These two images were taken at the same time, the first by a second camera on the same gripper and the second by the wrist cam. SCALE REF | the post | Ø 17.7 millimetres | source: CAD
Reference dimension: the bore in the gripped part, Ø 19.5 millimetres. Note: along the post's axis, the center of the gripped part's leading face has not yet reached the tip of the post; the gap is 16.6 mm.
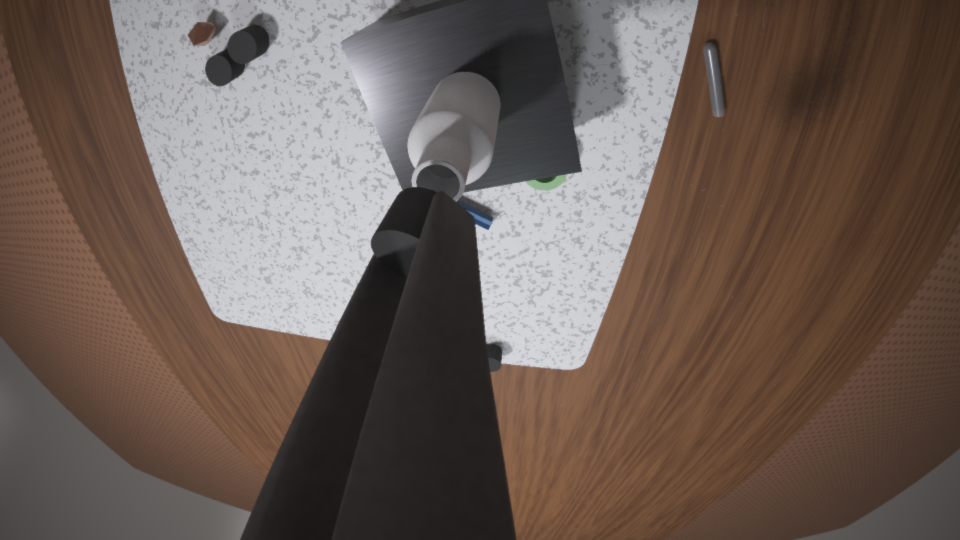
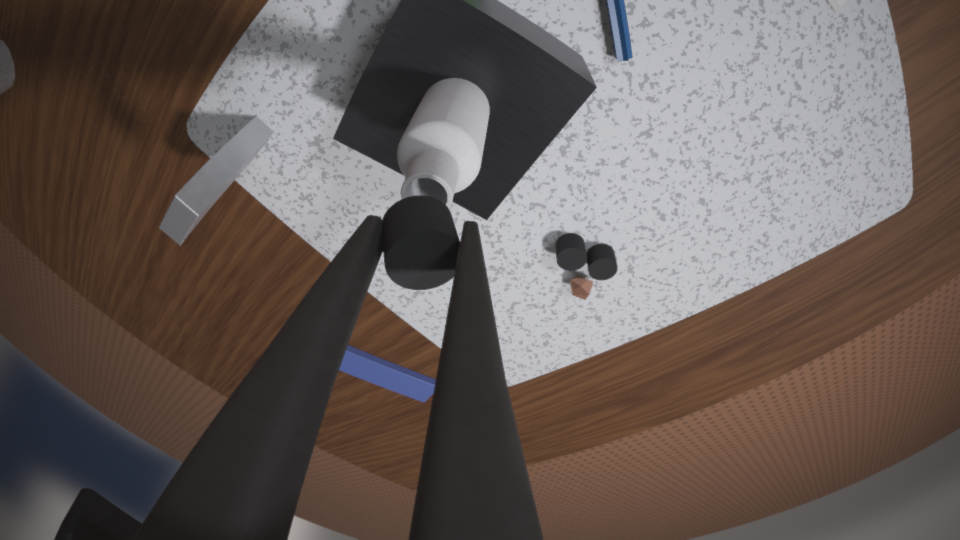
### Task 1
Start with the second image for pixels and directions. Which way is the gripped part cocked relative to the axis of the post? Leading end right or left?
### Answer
Left
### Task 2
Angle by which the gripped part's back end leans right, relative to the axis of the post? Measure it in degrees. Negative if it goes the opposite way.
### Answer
17.2
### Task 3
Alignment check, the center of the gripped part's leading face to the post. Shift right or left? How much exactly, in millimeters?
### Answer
0.0 mm
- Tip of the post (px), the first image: x=437, y=184
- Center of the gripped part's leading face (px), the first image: x=429, y=213
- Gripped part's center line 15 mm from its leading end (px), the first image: x=409, y=252
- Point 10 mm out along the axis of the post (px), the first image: x=432, y=200
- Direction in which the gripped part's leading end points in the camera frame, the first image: [0.31, -0.78, 0.54]
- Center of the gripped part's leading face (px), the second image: x=416, y=225
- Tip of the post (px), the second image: x=426, y=196
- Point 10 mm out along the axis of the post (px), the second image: x=420, y=213
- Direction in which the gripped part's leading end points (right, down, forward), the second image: [-0.22, -0.68, 0.70]
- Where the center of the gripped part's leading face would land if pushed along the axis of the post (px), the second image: x=426, y=195
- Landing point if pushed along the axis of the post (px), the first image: x=438, y=185
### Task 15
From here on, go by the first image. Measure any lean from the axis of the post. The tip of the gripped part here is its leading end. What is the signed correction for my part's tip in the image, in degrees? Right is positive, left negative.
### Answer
-7.8°
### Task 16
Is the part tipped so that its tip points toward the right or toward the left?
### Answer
Its tip points toward the right.
